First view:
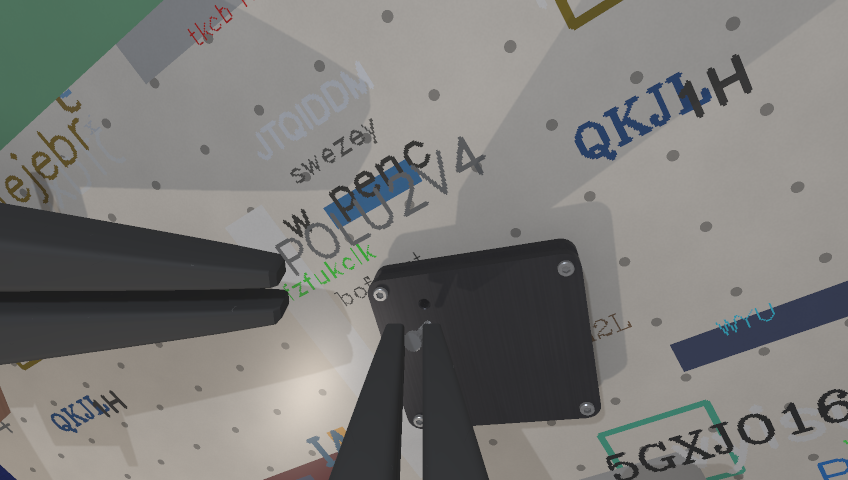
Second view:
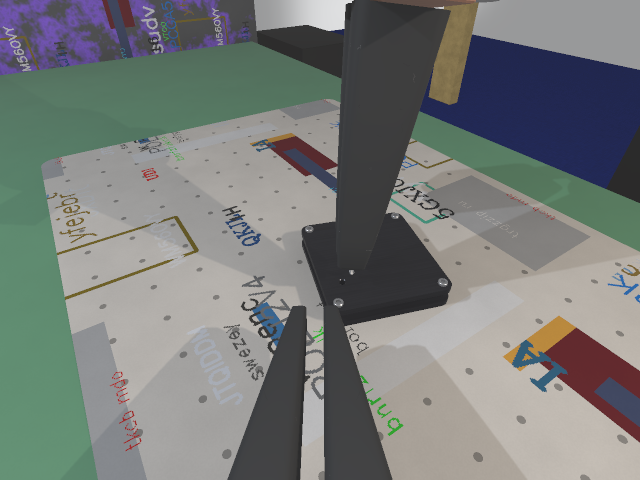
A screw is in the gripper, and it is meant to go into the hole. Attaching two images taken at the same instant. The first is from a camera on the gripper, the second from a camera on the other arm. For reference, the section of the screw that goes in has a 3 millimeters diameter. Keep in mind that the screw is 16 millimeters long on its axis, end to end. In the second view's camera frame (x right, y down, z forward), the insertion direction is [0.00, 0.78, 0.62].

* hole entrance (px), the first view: [424, 304]
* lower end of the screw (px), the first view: [428, 324]
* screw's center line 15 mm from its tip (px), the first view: [413, 340]
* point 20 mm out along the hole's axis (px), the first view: [415, 333]
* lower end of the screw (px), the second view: [351, 272]
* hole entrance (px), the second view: [342, 281]
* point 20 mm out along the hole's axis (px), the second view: [343, 255]
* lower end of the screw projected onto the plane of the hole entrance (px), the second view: [351, 279]
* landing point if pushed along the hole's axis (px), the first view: [430, 316]

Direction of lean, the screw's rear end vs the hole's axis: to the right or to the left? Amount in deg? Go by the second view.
Can't tell exactly from this view: somewhere between 28 degrees left and 11 degrees right. A closer look or another angle would help.

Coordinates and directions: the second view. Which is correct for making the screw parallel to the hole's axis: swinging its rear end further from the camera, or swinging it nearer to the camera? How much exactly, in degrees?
Hard to tell from this view: probably between 4 degrees nearer and 29 degrees further. A closer look or another angle would help.

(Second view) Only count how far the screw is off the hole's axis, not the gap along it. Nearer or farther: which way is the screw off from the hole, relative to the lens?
Farther

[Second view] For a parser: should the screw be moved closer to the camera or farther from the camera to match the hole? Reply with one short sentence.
It should be moved closer to the camera.

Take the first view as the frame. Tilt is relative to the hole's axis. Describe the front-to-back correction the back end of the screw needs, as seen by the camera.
Leaning away from the camera
